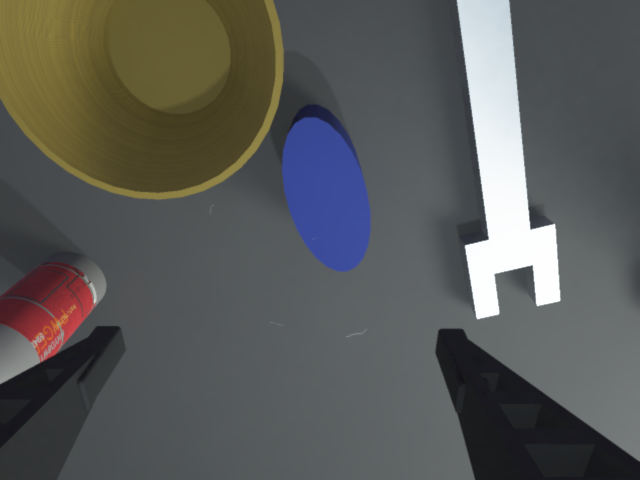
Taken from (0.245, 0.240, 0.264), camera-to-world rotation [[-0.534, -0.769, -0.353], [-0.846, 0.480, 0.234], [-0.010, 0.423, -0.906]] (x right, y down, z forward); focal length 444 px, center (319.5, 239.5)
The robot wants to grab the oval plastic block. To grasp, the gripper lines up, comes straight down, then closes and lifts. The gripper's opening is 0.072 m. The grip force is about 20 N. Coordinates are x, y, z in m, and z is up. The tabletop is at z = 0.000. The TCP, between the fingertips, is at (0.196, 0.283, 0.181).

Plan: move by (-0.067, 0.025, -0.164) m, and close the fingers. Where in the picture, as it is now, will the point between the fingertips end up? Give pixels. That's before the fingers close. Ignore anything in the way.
(331, 267)

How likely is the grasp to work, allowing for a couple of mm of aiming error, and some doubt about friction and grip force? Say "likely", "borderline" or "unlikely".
unlikely
